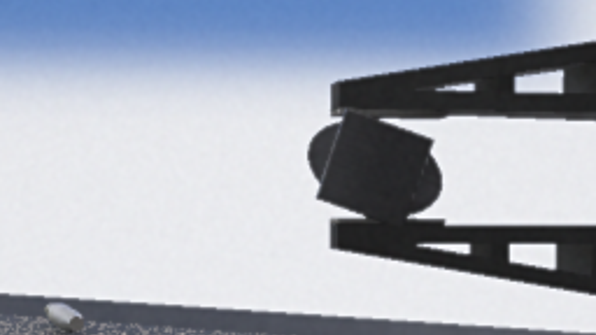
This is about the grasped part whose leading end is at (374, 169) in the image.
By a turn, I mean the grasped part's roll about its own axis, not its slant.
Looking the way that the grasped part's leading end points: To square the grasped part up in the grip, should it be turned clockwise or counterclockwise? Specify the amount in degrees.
19.1 deg clockwise
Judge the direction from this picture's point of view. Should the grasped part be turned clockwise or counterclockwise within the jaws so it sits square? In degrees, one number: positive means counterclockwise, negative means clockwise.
19.1
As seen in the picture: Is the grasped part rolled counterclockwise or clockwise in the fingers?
Clockwise
